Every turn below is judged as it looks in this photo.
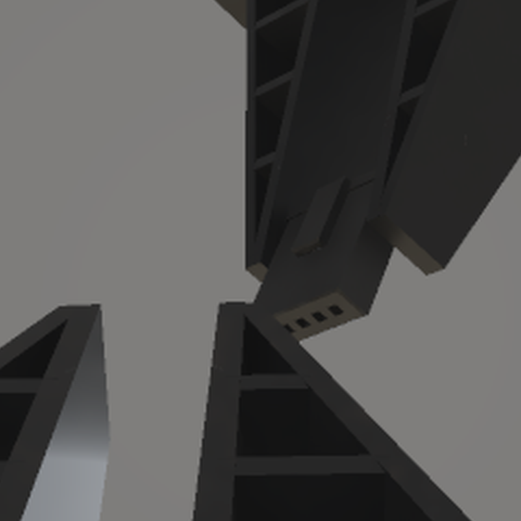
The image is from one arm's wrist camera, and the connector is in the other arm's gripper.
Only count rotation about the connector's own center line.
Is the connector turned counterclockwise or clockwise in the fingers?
Counterclockwise
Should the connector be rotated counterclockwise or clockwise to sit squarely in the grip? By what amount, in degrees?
2° clockwise
